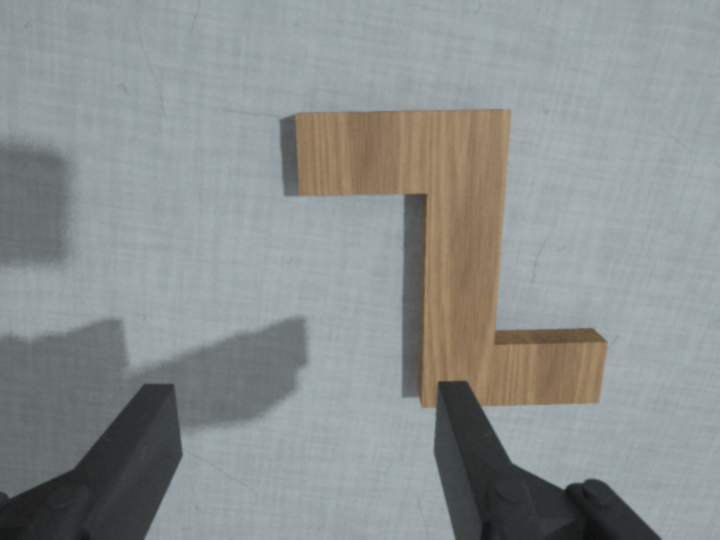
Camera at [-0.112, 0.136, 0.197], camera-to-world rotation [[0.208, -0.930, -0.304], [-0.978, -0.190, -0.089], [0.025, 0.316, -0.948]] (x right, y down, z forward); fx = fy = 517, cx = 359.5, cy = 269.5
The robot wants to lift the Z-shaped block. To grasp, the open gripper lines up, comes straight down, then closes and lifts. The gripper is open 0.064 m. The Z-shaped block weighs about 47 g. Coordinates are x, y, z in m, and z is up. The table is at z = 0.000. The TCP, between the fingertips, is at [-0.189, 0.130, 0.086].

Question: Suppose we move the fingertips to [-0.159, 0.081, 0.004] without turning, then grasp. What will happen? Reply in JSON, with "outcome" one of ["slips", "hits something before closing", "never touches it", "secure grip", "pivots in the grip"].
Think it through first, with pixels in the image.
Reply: Open fingertips: [379, 253] and [542, 252]
Their height above the table: 0.004 m
Way in: clear.
The fingers overlap it by 0.009 m from their tips.
Width at the pads: 0.027 m
Once gripped, the pads press on it head-on.
Weight: about 47 g
Center of mass: [458, 267], 0.006 m horizontally from the middle of where it's gripped
The pads can hold that.
Answer: {"outcome": "secure grip"}
